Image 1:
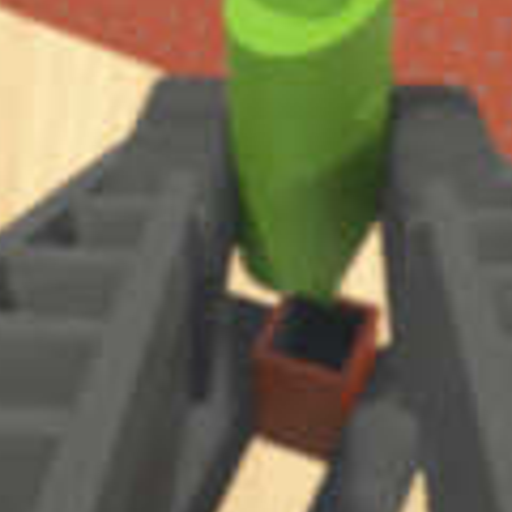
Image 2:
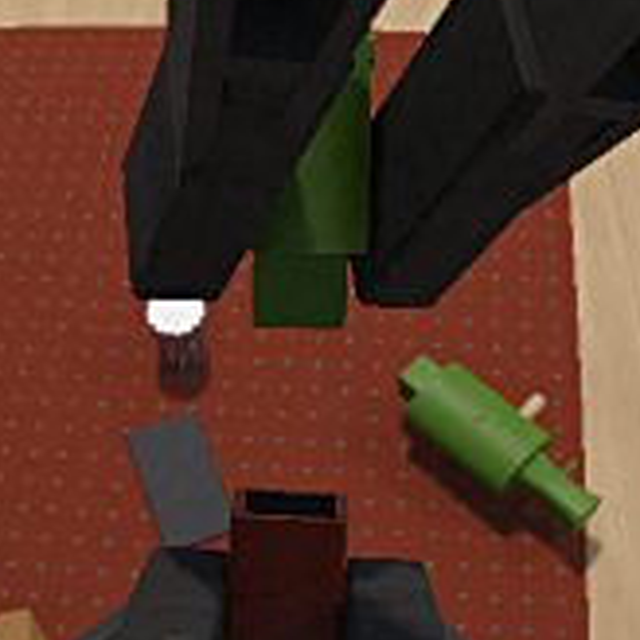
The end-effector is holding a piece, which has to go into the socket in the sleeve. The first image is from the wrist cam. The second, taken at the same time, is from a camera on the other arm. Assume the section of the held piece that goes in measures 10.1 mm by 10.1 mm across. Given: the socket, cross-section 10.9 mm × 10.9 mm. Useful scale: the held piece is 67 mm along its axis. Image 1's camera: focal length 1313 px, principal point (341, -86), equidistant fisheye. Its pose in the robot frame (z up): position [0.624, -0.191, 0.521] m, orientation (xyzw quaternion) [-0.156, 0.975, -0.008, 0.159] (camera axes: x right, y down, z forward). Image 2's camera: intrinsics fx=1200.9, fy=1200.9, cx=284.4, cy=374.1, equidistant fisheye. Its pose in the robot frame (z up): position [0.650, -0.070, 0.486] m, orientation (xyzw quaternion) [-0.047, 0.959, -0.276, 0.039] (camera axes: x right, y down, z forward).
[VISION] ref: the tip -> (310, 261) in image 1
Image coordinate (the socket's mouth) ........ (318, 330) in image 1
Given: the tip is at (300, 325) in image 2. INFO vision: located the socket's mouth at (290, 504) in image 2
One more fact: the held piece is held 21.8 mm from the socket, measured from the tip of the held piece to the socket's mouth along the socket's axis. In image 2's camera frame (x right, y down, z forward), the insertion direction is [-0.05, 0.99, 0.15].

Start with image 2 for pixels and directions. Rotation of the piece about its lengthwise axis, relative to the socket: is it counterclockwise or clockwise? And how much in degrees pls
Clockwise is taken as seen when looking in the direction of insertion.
Clockwise, 4 degrees
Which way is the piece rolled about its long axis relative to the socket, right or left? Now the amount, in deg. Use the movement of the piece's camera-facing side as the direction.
Left, 4 degrees
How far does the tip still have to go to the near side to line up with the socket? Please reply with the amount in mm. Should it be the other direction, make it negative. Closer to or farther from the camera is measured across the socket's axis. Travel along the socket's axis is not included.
-4.0
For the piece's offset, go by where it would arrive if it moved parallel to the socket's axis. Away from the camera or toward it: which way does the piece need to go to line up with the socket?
away
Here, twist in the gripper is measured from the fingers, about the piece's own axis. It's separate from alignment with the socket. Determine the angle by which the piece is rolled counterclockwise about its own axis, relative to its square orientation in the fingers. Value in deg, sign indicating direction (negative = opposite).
-23
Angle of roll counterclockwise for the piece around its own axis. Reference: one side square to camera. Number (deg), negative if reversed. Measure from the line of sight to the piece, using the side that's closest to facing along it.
-4
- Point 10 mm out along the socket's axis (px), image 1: (319, 289)
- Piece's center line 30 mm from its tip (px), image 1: (311, 83)
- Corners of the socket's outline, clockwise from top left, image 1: (295, 287), (370, 311), (342, 375), (265, 349)
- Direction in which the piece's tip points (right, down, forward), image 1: [-0.02, 0.80, 0.61]
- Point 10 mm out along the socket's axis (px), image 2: (294, 421)
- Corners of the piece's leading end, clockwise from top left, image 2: (253, 327), (262, 321), (344, 324), (341, 330)
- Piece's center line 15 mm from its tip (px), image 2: (304, 192)
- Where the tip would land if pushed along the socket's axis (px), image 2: (290, 512)
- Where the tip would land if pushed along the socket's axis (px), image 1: (307, 354)
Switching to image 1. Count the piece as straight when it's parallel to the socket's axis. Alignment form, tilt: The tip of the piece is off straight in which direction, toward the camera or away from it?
The tip is off straight by 3° toward the camera.
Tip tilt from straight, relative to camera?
3° toward the camera.
